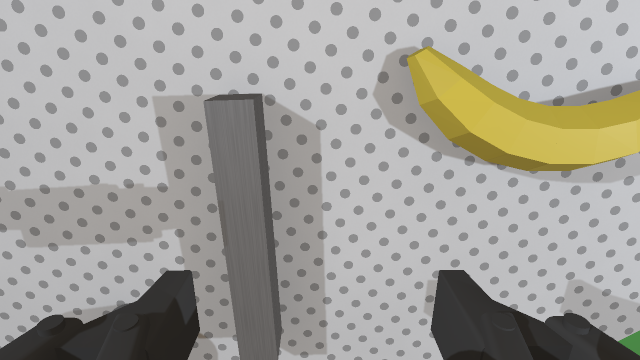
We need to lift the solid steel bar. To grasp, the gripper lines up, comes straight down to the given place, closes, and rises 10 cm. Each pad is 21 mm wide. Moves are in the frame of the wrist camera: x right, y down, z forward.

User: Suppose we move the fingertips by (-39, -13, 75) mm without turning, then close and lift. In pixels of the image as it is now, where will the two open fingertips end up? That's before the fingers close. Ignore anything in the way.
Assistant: (170, 221) and (304, 221)

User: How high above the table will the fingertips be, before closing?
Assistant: 10 mm

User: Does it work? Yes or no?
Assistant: Yes
